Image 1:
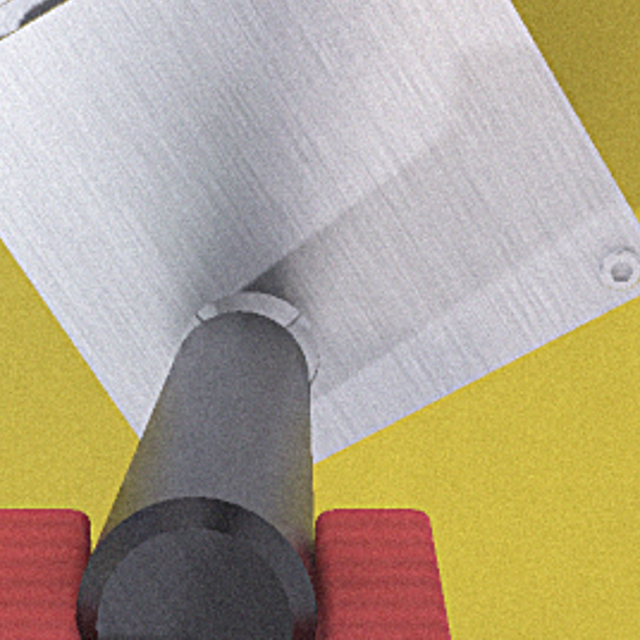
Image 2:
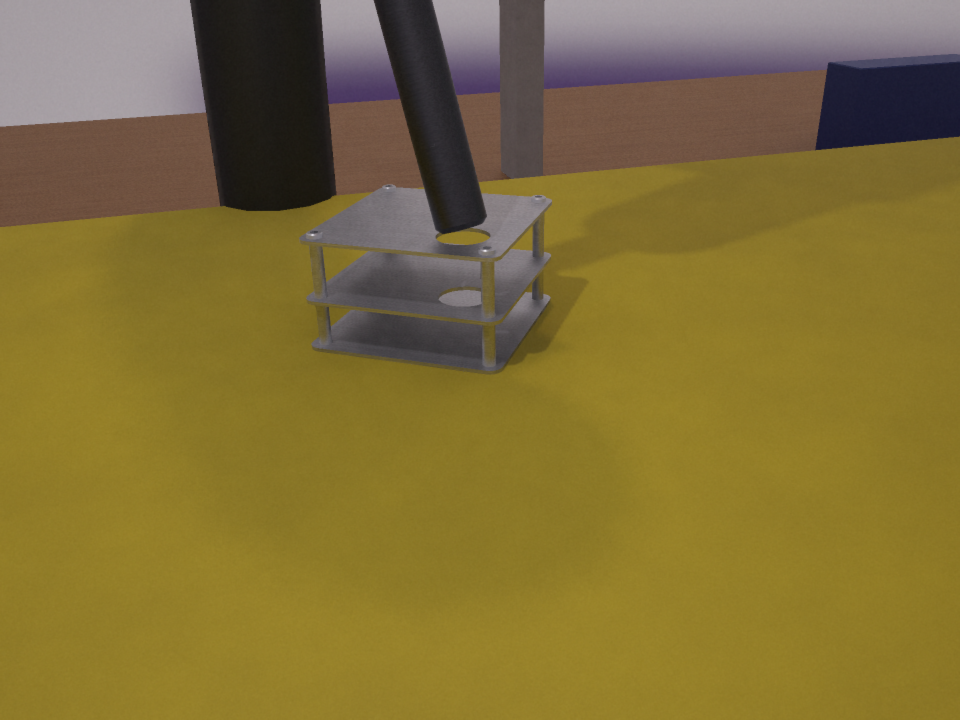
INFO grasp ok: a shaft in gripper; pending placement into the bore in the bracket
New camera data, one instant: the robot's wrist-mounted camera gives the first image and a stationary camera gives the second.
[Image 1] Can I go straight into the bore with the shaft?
Not yet. Swing the shaft's tail end 2° right and 18° away from the camera, pivoting on its leading end. Move the shaft 1.2 mm right and 1.4 mm towards the camera. Then push it straight in.
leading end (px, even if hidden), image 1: [240, 377]
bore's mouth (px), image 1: [249, 356]
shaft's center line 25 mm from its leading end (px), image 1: [234, 415]
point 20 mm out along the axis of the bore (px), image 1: [250, 429]
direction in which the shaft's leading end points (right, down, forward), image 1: [0.06, 0.04, 1.00]
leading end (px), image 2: [462, 228]
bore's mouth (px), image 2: [462, 236]
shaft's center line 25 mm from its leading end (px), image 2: [444, 160]
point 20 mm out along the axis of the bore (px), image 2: [461, 183]
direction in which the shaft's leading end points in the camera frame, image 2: [0.25, 0.94, 0.22]
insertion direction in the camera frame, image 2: [0.02, 0.90, 0.44]
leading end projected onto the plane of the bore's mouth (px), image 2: [462, 237]
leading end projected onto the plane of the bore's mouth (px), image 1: [240, 365]
